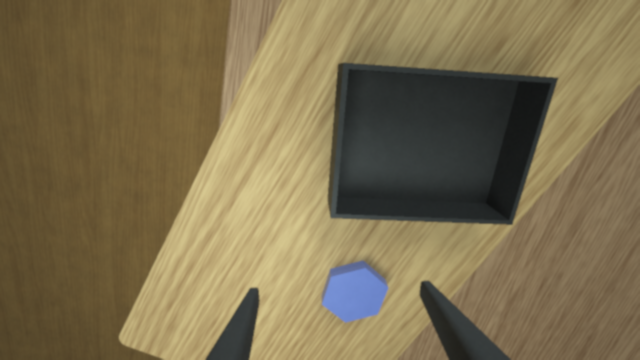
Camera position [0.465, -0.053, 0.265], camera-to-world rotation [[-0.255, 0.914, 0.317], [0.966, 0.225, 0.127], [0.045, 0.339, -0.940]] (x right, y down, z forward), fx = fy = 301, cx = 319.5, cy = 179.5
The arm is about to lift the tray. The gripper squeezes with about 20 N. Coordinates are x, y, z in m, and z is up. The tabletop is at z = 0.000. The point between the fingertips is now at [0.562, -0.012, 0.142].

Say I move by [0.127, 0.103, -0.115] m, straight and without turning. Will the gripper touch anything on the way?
No
